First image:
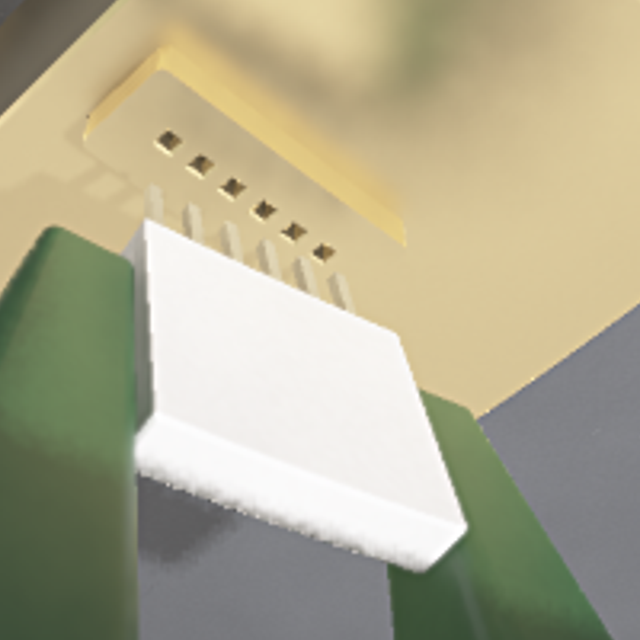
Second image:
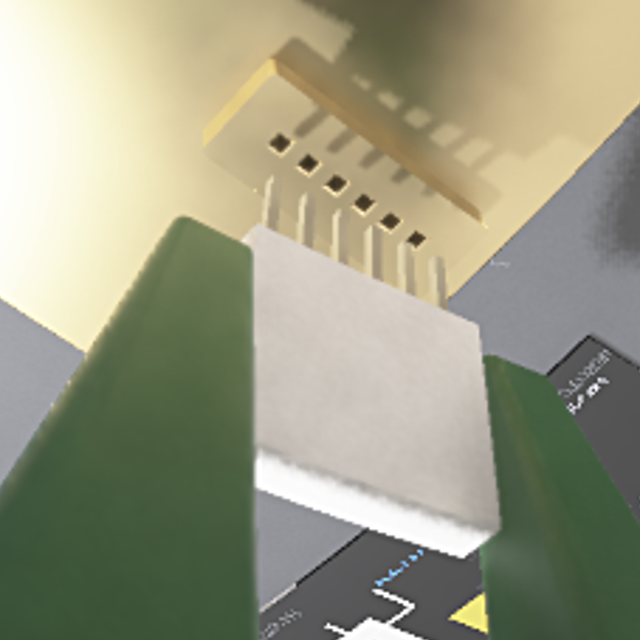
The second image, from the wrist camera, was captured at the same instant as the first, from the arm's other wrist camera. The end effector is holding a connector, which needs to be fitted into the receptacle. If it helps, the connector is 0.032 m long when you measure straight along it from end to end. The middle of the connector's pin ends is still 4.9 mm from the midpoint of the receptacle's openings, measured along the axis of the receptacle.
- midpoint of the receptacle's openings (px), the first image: [248, 201]
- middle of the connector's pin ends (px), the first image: [246, 236]
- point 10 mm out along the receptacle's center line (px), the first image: [244, 279]
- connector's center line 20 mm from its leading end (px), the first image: [276, 388]
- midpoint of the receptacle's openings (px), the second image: [350, 194]
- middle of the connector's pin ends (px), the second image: [357, 222]
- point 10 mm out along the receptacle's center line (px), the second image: [364, 250]
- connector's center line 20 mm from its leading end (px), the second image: [355, 384]
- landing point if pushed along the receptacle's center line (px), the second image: [350, 196]
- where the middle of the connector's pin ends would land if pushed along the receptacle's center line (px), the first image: [248, 199]
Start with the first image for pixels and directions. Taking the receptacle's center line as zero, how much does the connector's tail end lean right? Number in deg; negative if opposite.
7.2
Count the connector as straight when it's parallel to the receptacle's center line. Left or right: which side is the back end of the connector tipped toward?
Right
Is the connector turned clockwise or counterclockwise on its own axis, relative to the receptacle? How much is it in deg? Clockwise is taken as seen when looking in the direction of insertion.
9.7° counterclockwise
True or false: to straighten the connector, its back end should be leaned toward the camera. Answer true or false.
false
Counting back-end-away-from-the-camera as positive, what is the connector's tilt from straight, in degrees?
-8.8 degrees
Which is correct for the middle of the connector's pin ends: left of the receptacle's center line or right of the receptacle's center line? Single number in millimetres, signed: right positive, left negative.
0.0
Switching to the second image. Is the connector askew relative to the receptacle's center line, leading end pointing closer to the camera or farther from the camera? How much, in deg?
6.8° closer
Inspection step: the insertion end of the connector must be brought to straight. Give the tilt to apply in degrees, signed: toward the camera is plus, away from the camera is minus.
-6.8°
